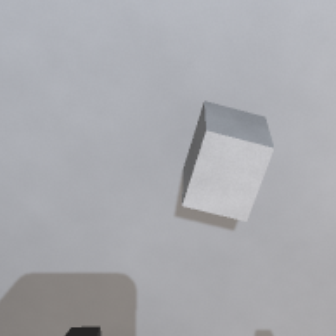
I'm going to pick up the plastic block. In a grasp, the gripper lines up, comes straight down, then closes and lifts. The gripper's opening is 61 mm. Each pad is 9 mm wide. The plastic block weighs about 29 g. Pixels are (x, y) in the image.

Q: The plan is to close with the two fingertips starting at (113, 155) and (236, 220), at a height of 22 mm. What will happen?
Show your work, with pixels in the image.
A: Way in: clear.
The fingers overlap it by 11 mm from their tips.
They only catch its edge, so the first finger pushes it aside.
Answer: A finger catches its edge, and pushes it aside.
